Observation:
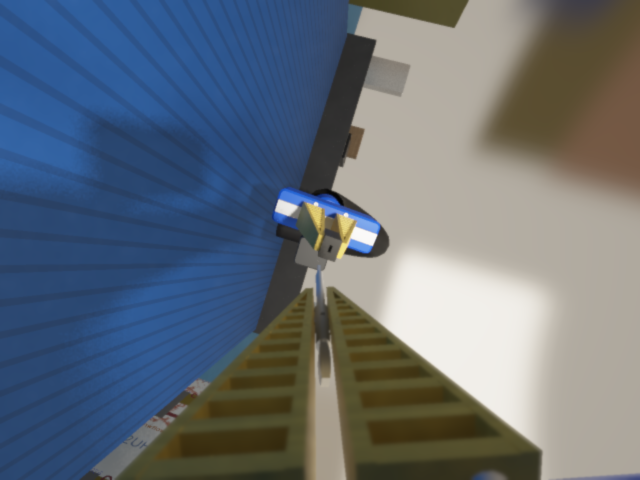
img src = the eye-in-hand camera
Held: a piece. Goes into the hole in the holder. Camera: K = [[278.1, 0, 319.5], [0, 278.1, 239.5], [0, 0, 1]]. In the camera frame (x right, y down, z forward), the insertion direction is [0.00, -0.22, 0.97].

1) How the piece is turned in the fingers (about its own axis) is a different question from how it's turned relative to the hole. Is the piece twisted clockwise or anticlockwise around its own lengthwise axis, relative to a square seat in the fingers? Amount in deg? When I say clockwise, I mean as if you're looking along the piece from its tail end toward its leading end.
Can't tell exactly from this view: somewhere between 40° clockwise and 3° clockwise. I'd look again from closer, or from another side.
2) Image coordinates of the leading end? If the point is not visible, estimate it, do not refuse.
(318, 268)
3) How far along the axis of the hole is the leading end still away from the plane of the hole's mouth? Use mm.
Can't tell exactly when looking along the axis: roughly 14 to 34 mm. A look from the side would settle it.
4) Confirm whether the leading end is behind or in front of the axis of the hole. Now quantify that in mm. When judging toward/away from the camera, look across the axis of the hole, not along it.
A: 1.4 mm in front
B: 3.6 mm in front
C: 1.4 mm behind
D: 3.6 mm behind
D
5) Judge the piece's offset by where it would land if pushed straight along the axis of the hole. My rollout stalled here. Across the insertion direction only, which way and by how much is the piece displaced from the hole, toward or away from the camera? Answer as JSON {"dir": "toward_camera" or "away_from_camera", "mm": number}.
{"dir": "away_from_camera", "mm": 3.6}
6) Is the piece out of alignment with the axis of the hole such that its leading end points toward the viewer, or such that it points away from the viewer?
Toward
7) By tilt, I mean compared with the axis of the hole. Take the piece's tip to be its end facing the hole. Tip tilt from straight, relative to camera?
12° toward the camera.
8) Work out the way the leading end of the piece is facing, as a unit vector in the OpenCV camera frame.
[-0.03, -0.41, 0.91]
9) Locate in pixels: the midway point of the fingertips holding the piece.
(320, 298)
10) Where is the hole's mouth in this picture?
(330, 248)
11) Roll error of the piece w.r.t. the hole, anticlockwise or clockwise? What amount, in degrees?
Unclear from this view: somewhere between 14° clockwise and 23° anticlockwise. I'd look again from closer, or from another side.
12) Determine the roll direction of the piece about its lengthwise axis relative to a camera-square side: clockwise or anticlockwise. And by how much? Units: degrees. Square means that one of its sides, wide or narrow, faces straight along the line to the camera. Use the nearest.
Can't tell exactly from this view: somewhere between 29° clockwise and 8° anticlockwise. A closer look or another angle would help.
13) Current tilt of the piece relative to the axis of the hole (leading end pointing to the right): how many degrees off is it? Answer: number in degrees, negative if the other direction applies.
-1
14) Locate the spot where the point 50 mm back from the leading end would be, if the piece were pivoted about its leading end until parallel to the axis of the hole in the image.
(318, 306)
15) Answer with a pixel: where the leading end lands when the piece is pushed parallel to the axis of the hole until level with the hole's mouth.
(318, 254)
